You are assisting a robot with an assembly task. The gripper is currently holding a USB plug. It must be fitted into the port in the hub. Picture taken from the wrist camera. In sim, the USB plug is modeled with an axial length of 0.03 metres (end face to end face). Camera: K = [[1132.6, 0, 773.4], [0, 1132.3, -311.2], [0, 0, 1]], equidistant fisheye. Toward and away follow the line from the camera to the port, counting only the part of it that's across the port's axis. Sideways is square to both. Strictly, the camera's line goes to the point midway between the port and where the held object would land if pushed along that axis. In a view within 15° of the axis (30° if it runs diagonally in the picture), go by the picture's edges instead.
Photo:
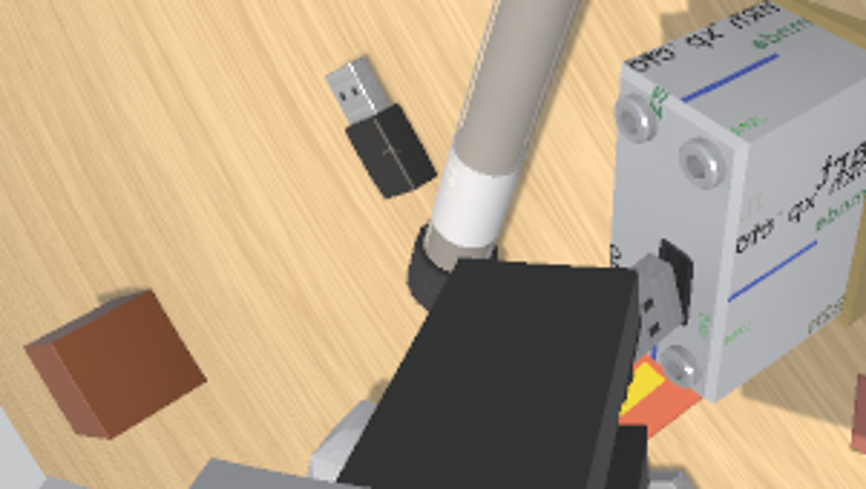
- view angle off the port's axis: 57 degrees
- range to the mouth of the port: 16.6 cm
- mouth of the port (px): (674, 283)

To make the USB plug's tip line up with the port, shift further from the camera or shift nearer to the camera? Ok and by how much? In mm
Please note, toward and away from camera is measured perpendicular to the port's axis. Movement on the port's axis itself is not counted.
0.0 mm

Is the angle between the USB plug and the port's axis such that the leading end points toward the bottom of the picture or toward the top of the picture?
up

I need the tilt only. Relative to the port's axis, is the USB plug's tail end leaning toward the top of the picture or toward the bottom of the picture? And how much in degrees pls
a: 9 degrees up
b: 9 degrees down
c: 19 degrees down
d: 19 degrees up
b

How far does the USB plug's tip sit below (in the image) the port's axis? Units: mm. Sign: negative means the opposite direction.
0.0
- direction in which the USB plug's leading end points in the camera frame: [0.62, -0.28, 0.73]
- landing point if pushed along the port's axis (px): (673, 283)

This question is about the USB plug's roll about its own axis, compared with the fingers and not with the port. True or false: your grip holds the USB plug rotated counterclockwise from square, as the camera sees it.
False
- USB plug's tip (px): (667, 287)
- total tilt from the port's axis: 11 degrees
